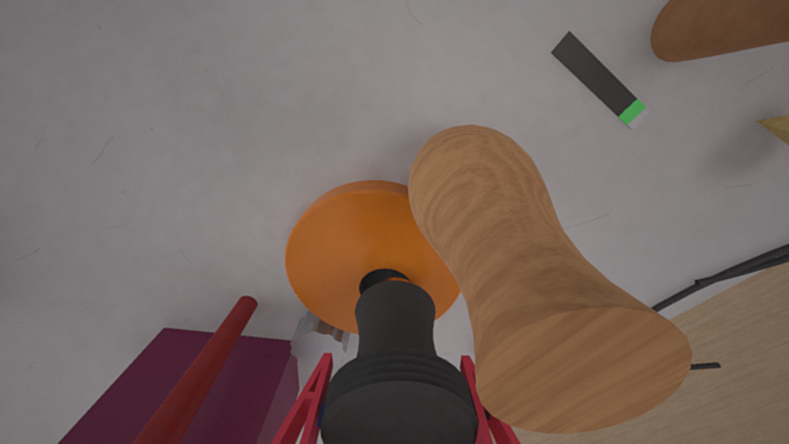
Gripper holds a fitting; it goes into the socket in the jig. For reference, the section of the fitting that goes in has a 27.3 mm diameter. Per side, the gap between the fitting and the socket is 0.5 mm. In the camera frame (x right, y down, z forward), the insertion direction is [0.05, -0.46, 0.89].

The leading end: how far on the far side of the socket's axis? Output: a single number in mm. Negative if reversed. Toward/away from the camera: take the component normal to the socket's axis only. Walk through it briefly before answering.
Leading end at [394, 297], socket at [385, 290]
Gap along the axis ≈ 6.4 mm
Pushed straight in, it lands at [394, 289]
Its miss has a component of 1.2 px nearer to the camera
Scale that way ≈ 1.38 px/mm
Offset = 1.2 / 1.38 = 0.9 mm
Final answer: -0.9
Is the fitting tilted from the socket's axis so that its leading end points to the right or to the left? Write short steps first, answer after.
Leading end at [394, 297]
50 mm back along its center line: [397, 387]
If it were straight, that would be at [392, 392]
The difference has a component of 4.9 px to the right
At about 2.67 px/mm, that's 4.9 / 2.67 = 1.8 mm
Its rear end leans asin(1.8 / 50) = 2° that way, so its leading end points to the left
Final answer: Left
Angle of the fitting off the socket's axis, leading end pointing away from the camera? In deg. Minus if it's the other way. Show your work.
If it were straight, the fitting would be seen about 44° from end-on
It's seen about 40° from end-on
Its rear end leans 44 - 40 = 4° nearer to the camera, so its leading end points further from the camera
Final answer: 4
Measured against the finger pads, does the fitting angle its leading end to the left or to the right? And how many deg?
Left, 2 deg
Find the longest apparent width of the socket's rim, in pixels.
51 px
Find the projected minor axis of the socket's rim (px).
39 px
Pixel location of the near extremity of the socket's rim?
[386, 269]
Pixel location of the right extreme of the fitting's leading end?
[418, 298]
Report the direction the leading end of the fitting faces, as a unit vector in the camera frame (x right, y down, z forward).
[0.01, -0.40, 0.92]
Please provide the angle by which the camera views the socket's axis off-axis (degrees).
42 deg
